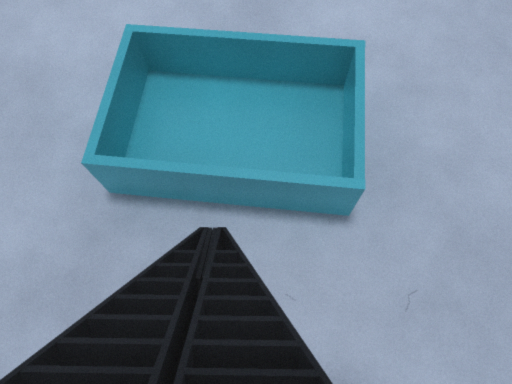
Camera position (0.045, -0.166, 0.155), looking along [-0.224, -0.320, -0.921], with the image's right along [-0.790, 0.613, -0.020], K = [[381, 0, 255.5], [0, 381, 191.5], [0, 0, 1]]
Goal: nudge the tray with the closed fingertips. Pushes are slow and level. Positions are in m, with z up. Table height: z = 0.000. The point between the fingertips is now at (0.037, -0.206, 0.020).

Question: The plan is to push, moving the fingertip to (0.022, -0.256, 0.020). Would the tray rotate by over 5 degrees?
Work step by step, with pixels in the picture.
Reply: The push goes from (214, 246) to (172, 131).
In the picture, it goes mostly up.
The center of mass is at (235, 123). Projected to the push's height, it's at (234, 109).
The push's line passes left of the center of mass.
Pushing up, left of the center of mass, turns it clockwise.
Answer: Yes

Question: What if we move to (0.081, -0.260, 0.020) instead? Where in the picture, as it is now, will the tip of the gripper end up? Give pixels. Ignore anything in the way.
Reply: (37, 205)

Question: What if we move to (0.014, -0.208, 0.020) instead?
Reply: (260, 205)

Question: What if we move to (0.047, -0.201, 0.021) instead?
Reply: (198, 272)
